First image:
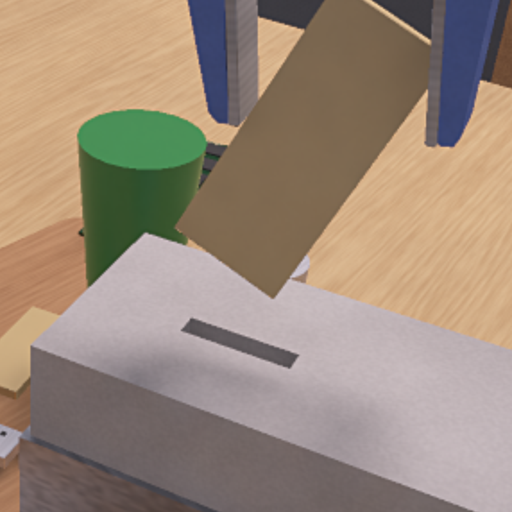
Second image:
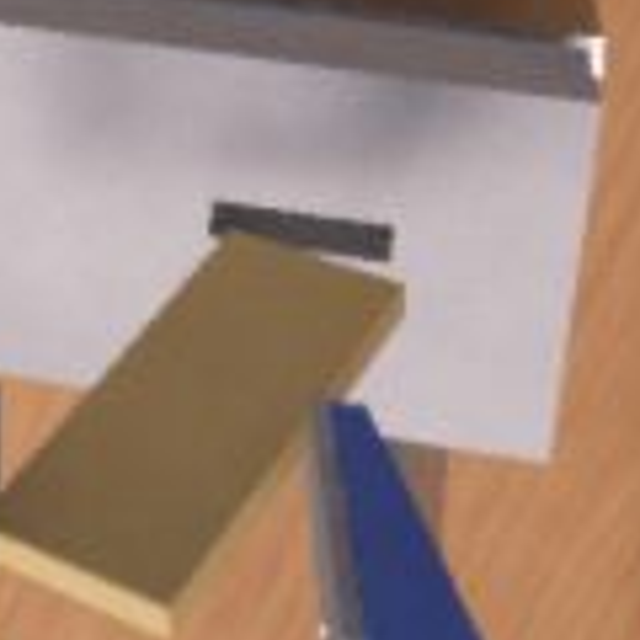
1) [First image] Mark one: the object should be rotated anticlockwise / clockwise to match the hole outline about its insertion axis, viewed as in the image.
clockwise
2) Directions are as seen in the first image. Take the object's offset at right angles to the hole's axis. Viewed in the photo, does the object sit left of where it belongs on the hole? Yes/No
Yes
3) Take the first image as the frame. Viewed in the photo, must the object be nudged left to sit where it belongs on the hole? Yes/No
No
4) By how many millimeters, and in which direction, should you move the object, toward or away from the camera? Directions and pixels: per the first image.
3 mm away from the camera
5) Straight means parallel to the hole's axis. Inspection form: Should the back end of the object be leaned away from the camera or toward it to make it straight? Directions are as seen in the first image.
The back end should be leaned 10° toward the camera.
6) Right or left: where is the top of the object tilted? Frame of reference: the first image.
right
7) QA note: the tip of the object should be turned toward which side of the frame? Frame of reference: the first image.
Right
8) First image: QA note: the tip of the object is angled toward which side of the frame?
Left
